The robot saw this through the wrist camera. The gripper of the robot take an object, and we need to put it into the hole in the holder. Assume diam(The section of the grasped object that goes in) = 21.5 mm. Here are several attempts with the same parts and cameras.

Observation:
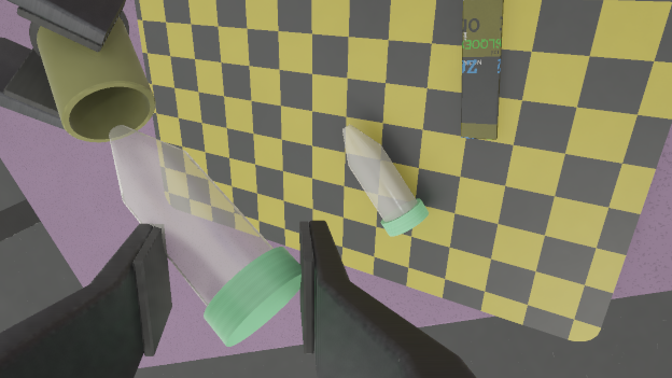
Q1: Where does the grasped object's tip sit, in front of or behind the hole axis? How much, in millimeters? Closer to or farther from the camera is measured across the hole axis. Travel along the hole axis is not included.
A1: Behind, 2.9 mm
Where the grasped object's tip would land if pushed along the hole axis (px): [113, 120]
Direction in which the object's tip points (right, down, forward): [-0.65, -0.69, 0.32]

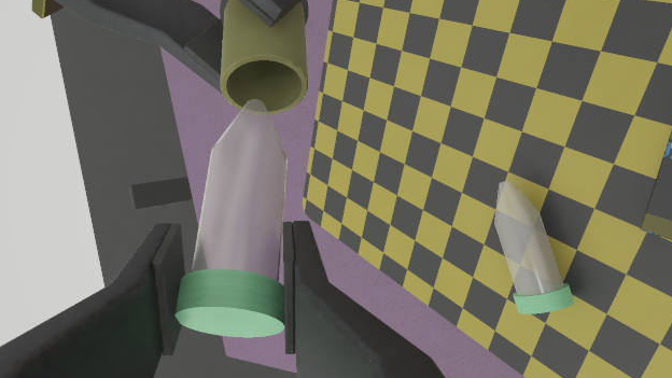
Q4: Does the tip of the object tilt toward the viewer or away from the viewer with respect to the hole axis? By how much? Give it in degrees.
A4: Toward, 1°
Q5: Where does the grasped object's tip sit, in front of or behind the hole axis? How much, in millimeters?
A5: Behind, 4.2 mm
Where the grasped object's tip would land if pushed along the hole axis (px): [255, 97]
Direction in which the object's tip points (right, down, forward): [0.07, -0.87, 0.49]

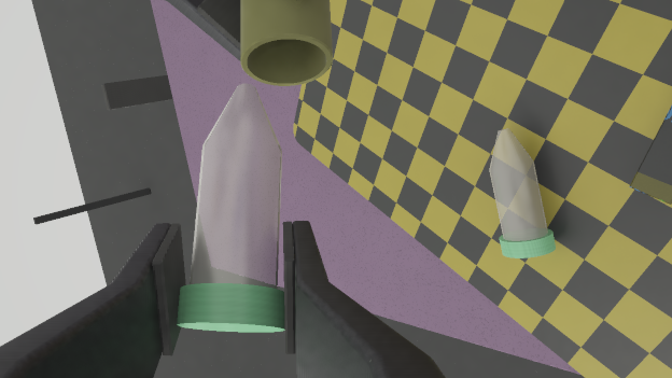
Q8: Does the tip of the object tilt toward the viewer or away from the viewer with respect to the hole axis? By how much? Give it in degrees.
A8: Away, 1°
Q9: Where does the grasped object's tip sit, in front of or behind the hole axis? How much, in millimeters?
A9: Behind, 3.4 mm
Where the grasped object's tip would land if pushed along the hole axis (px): [246, 69]
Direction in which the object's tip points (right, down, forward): [0.04, -0.94, 0.33]

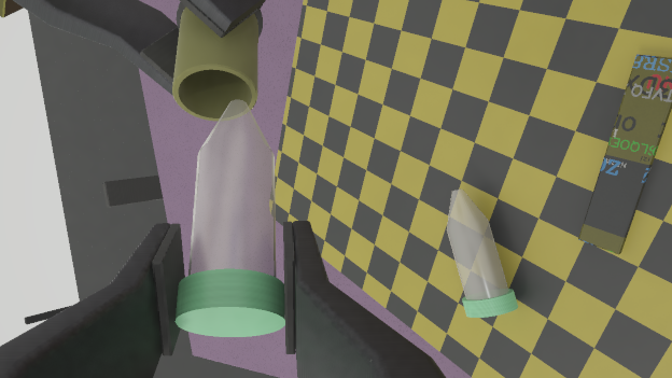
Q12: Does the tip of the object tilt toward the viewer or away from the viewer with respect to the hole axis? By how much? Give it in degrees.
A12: 0°
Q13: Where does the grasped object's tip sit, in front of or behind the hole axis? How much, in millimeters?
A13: In front, 1.6 mm
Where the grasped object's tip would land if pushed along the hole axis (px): [238, 93]
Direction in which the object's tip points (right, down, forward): [-0.01, -0.87, 0.50]
